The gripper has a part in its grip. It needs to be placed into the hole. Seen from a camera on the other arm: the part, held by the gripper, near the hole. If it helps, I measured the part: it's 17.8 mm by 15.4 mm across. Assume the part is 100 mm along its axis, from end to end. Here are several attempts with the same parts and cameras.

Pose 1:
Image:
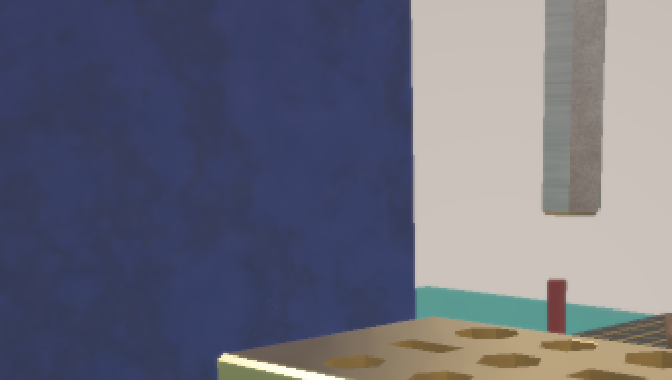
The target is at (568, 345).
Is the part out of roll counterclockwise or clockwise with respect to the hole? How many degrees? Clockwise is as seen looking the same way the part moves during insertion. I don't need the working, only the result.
0.0°
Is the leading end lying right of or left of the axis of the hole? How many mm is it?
0 mm
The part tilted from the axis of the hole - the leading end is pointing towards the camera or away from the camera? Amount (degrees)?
Away, 0.2°
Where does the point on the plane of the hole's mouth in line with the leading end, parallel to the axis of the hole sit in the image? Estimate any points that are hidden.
(568, 345)
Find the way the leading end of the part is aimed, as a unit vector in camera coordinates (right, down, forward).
[-0.01, 0.98, 0.22]
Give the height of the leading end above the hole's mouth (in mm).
38 mm

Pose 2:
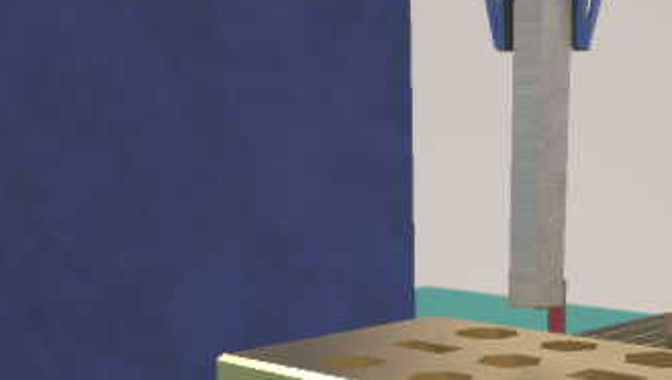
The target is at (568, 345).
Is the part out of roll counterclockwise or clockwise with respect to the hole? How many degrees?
Counterclockwise, 6.6°
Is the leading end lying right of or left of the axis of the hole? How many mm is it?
Left, 10 mm
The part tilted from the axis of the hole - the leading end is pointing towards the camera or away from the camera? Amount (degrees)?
Towards, 0.7°
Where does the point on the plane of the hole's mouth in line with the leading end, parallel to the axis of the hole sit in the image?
(535, 344)
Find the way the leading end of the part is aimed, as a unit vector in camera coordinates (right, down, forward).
[-0.02, 0.98, 0.20]
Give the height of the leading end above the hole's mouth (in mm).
11 mm

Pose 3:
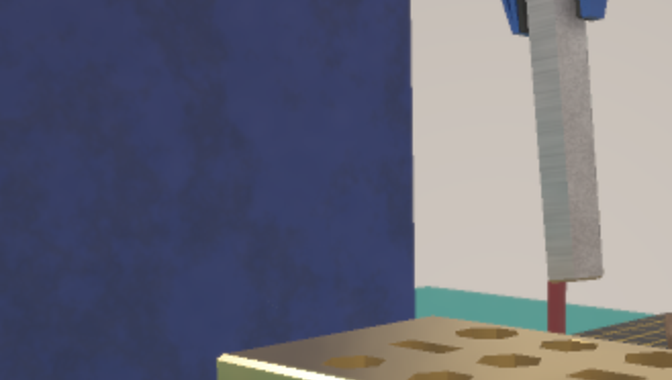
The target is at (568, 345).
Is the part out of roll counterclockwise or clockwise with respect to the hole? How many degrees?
Counterclockwise, 1.7°
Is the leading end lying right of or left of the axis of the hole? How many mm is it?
Right, 2 mm
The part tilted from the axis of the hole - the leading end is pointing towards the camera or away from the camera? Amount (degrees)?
Towards, 4.2°
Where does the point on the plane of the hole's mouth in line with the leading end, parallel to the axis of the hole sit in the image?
(575, 344)
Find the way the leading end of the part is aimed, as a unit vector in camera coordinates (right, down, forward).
[0.08, 0.99, 0.13]
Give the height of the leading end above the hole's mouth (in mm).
19 mm

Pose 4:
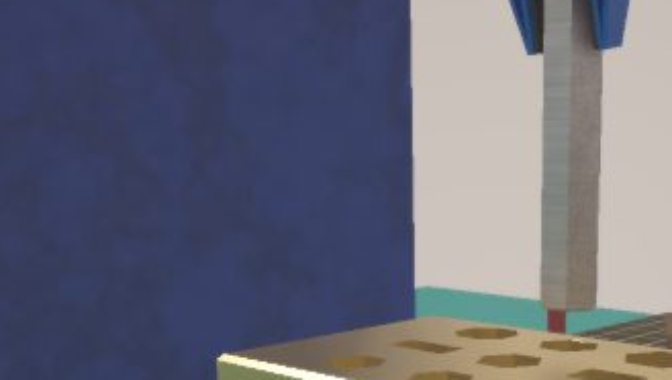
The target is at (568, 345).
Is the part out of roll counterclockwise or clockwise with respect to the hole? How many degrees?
0.0°
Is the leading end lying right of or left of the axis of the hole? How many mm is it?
0 mm
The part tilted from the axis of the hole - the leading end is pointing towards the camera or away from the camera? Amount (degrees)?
Away, 0.2°
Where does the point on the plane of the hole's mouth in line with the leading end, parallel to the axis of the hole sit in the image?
(568, 345)
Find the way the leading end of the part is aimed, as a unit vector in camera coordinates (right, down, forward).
[0.00, 0.98, 0.22]
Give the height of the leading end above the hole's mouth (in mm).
11 mm

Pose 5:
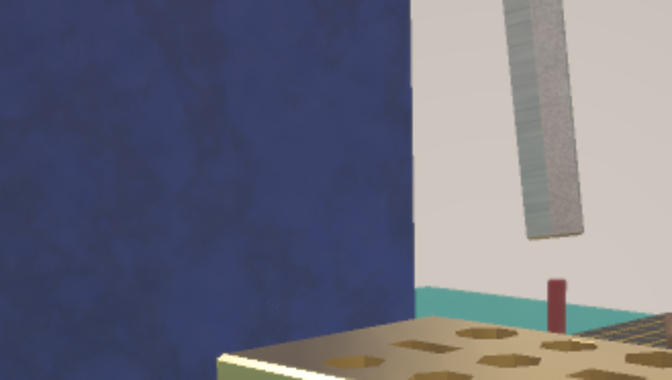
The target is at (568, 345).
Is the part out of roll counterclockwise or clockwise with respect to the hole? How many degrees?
Counterclockwise, 0.1°
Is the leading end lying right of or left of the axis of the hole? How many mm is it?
Left, 4 mm
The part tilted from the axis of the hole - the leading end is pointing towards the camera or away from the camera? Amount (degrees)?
Towards, 4.7°
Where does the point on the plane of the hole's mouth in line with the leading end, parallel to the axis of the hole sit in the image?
(554, 346)
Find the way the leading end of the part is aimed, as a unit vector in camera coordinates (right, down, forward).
[0.11, 0.99, 0.12]
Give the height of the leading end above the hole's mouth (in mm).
31 mm

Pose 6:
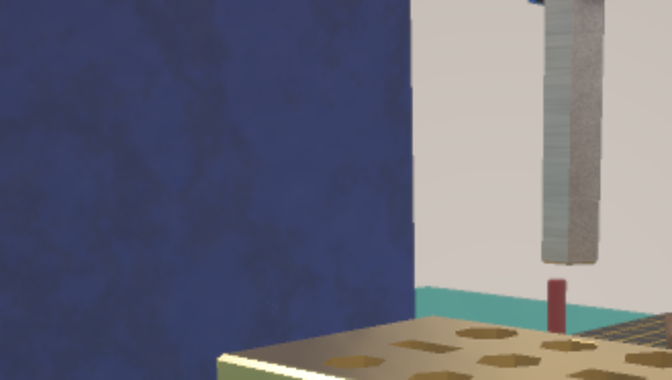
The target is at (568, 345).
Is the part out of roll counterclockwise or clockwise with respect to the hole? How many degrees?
0.0°
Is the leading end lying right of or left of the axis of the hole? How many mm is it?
0 mm
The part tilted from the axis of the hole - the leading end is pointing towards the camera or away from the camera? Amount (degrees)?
0.0°
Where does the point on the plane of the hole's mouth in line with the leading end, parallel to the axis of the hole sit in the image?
(568, 345)
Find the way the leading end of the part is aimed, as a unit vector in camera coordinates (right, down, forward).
[0.00, 0.98, 0.21]
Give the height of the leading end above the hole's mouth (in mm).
24 mm

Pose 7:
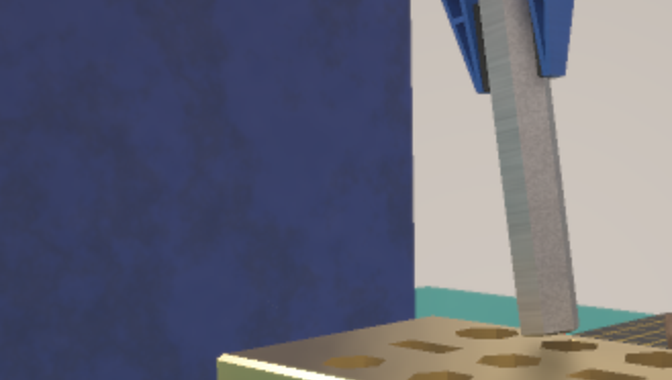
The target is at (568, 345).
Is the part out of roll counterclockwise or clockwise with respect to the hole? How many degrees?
Clockwise, 5.5°
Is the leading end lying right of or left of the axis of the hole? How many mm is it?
Left, 5 mm
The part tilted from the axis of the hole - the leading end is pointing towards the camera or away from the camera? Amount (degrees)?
Towards, 5.2°
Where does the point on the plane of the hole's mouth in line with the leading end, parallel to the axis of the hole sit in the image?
(550, 345)
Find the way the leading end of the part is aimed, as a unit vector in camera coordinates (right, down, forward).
[0.13, 0.99, 0.11]
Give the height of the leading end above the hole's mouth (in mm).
4 mm

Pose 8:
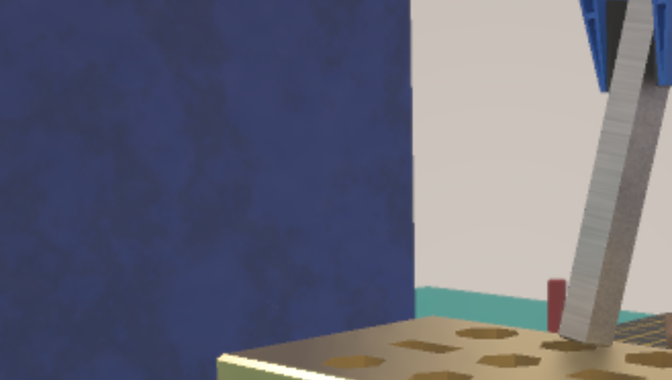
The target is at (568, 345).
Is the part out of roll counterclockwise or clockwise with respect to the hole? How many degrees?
Counterclockwise, 4.0°
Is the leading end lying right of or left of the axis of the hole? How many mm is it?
Right, 5 mm
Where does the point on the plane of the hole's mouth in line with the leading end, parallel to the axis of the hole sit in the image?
(584, 347)
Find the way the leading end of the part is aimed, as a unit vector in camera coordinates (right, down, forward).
[-0.19, 0.96, 0.22]
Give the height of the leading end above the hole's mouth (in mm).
2 mm
